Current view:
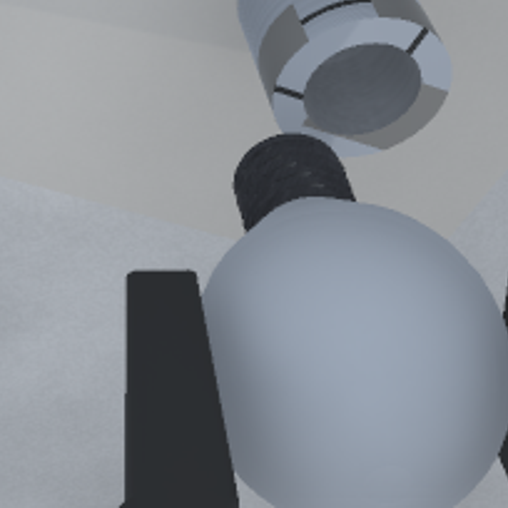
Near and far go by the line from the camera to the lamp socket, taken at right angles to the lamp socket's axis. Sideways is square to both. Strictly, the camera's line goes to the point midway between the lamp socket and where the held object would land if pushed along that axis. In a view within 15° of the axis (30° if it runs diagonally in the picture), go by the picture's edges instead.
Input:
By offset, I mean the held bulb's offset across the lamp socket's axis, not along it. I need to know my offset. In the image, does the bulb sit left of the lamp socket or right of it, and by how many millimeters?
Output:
Left of it, 12.5 mm

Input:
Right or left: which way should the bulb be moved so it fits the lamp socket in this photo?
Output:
right

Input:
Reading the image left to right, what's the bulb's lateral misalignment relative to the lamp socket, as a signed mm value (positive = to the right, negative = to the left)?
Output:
-12.5 mm

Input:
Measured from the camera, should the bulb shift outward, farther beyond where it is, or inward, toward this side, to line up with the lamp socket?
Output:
Inward

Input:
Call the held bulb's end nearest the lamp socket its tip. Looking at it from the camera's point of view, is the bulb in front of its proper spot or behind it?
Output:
behind

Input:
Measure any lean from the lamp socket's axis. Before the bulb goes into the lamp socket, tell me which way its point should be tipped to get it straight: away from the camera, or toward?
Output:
Toward

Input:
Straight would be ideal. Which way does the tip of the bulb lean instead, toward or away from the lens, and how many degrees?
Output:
Away from the lens, 11°
